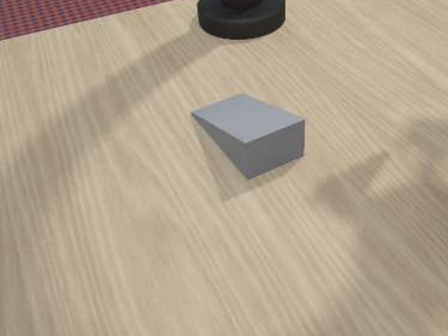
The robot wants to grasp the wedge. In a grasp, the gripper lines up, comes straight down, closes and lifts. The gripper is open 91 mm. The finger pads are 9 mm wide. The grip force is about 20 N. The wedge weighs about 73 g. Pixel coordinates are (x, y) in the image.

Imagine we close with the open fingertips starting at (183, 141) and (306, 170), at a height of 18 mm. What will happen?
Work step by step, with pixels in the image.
Way in: clear.
The fingers overlap it by 16 mm from their tips.
They meet a corner or a slope.
That's too steep for friction to hold.
Answer: It slips out as the fingers close.
